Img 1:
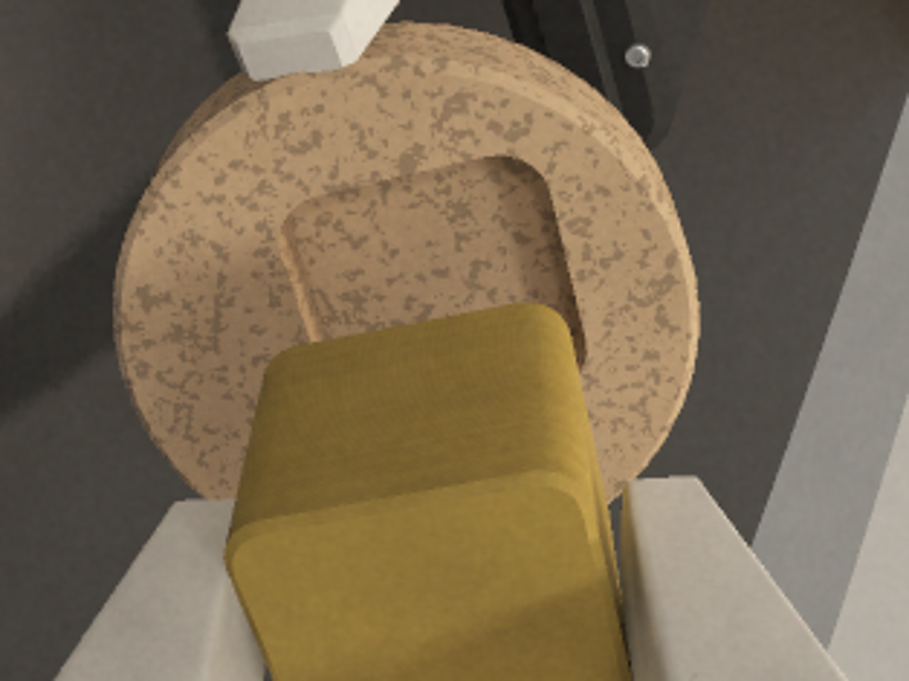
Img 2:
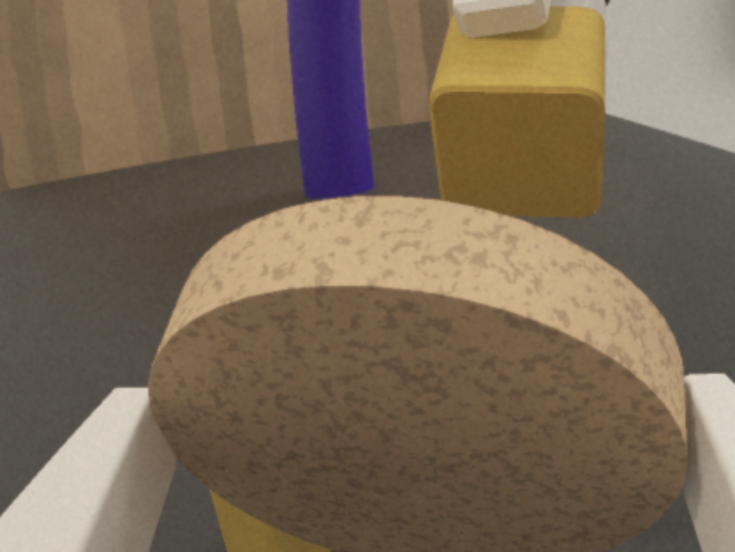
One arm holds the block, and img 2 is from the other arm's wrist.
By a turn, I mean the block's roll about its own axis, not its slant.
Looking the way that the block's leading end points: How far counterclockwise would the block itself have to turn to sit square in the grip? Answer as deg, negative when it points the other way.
-10
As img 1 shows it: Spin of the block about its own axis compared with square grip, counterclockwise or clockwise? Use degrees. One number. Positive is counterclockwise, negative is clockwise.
10
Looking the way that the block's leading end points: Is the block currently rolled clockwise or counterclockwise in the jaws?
counterclockwise
